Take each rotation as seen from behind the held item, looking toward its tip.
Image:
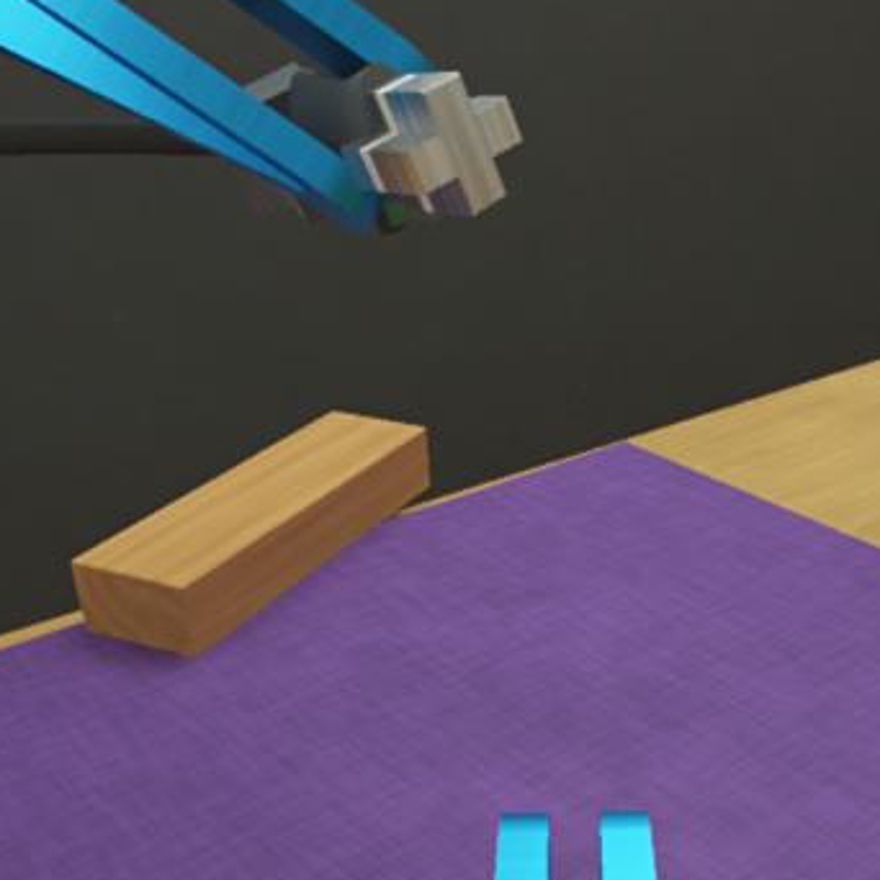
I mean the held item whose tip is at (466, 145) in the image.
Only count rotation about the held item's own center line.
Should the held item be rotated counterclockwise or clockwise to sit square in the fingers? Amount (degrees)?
Clockwise, 28°
